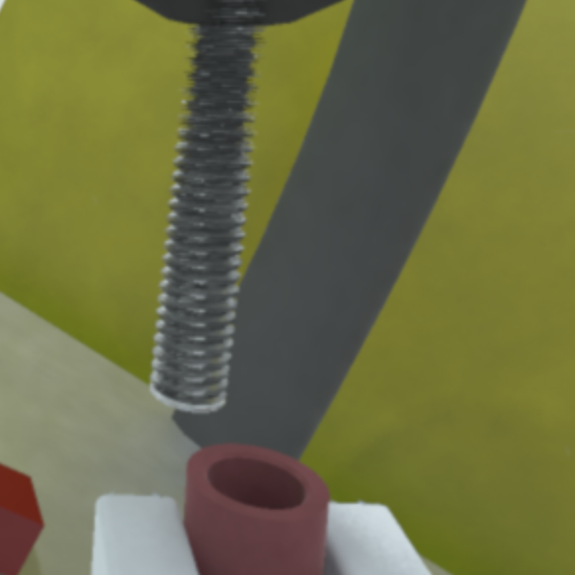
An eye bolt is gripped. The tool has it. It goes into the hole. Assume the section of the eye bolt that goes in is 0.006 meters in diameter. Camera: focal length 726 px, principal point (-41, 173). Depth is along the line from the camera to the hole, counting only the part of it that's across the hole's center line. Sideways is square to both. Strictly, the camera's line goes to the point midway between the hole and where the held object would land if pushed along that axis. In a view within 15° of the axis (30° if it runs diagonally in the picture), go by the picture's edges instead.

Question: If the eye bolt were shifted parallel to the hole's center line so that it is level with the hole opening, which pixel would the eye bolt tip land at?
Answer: (184, 438)
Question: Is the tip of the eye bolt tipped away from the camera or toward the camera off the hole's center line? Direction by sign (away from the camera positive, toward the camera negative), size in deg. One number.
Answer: -1
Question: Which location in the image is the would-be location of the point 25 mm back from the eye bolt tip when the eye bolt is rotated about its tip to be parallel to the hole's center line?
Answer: (204, 80)
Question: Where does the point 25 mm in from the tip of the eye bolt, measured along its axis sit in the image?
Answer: (220, 80)
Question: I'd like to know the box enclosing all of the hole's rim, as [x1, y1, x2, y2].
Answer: [207, 454, 306, 506]
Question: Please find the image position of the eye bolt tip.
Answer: (186, 395)
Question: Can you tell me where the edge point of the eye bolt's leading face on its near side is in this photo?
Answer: (184, 411)
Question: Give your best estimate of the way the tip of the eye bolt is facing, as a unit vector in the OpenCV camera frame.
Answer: [-0.05, 0.99, 0.16]
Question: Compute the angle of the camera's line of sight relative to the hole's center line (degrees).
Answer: 60 deg
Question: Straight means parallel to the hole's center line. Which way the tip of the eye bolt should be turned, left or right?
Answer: It should be turned to the right.
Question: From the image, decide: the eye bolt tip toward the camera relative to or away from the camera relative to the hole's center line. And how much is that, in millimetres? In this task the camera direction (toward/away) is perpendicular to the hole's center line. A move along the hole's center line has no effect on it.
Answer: away, 4.1 mm
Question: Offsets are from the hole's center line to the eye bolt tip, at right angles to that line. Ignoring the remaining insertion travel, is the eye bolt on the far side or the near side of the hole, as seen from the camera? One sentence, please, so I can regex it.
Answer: It is on the far side.
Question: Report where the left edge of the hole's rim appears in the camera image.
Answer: (207, 469)
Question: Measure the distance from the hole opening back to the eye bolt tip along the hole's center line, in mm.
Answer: 3.7 mm
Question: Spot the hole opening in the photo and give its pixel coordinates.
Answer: (255, 478)
